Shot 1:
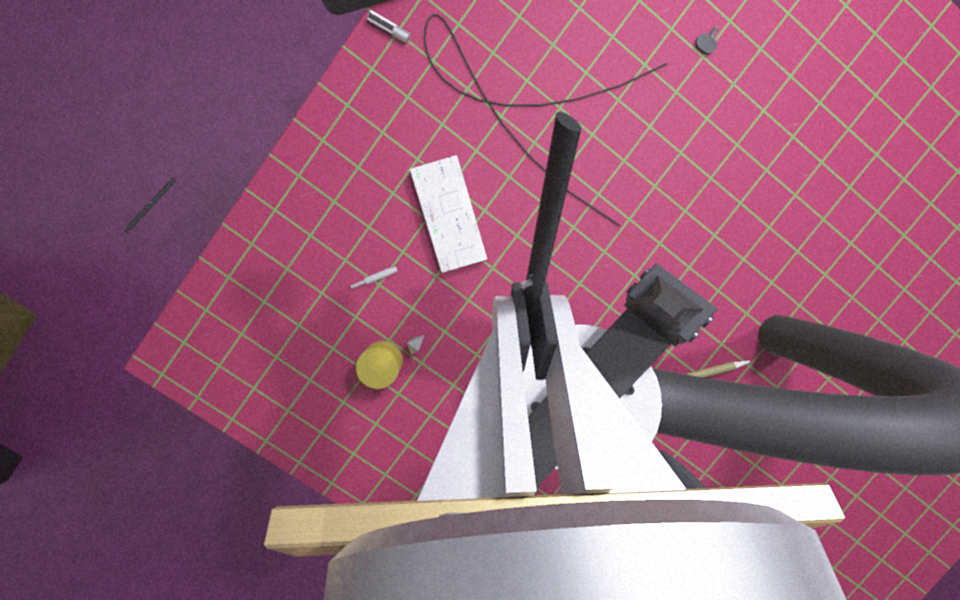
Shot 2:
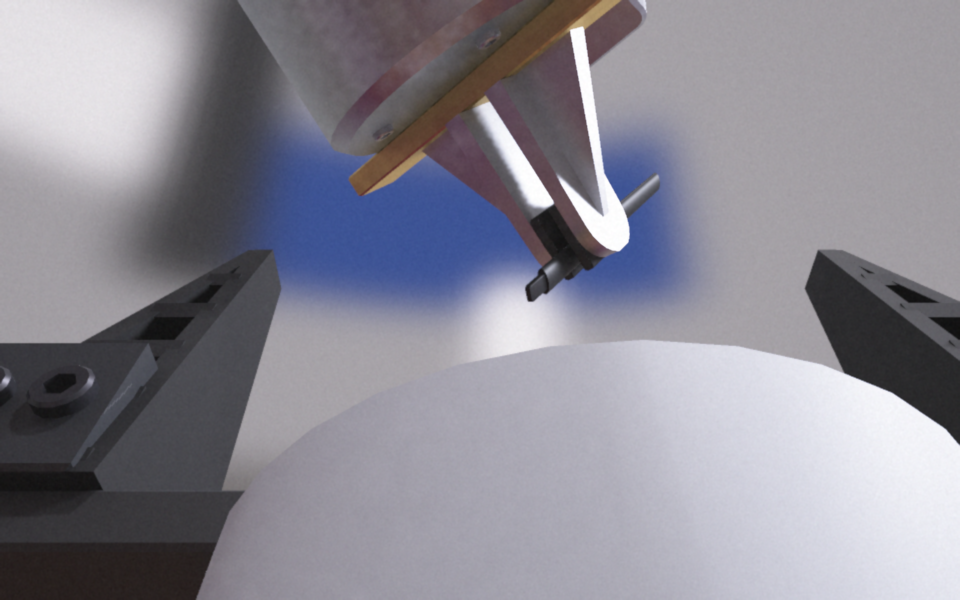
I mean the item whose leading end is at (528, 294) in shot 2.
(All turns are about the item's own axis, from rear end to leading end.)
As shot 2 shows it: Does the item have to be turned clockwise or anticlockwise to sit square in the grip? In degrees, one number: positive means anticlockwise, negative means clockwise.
25
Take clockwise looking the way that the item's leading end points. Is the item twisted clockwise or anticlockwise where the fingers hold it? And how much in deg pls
Anticlockwise, 25°
